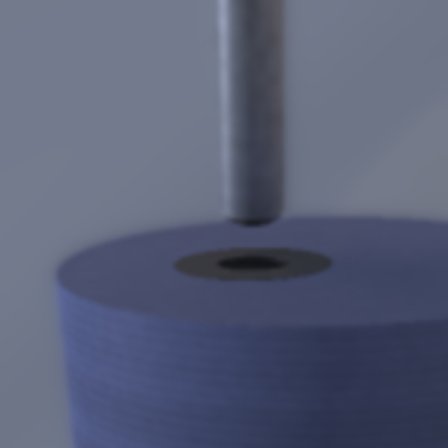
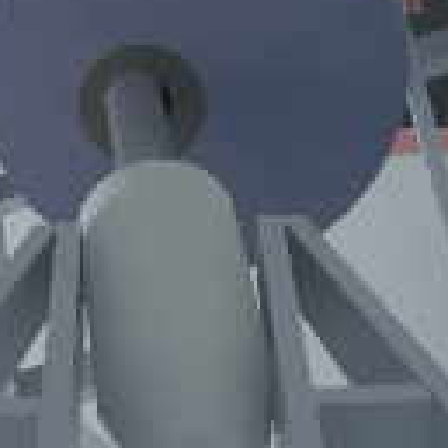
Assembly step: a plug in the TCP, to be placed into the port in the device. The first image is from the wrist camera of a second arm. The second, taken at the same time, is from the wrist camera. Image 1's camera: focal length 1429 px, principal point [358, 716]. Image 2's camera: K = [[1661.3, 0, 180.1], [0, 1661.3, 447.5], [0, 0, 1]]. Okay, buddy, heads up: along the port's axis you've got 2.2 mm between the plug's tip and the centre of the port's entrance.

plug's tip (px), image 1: [252, 218]
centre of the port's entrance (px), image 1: [253, 263]
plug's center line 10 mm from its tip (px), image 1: [249, 39]
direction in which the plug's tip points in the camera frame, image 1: [-0.03, 0.79, 0.61]
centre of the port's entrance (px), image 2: [142, 106]
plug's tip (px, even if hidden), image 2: [132, 92]
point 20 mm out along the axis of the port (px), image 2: [144, 221]
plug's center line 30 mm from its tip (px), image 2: [176, 340]
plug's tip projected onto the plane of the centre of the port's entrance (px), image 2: [132, 81]
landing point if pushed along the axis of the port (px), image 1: [253, 257]

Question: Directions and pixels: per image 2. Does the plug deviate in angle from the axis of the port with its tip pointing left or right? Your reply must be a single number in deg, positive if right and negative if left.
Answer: -5

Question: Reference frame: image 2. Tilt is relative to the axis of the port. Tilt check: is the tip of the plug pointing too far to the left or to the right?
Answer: left

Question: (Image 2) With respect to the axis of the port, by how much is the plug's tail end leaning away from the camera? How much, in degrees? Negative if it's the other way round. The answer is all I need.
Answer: 8

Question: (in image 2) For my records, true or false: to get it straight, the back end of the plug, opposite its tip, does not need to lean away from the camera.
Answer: True

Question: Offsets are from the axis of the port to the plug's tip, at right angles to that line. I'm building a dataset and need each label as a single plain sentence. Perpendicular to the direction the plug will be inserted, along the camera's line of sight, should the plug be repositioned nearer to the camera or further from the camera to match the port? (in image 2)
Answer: It should be repositioned further from the camera.

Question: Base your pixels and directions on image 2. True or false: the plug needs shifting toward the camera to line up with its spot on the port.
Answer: False
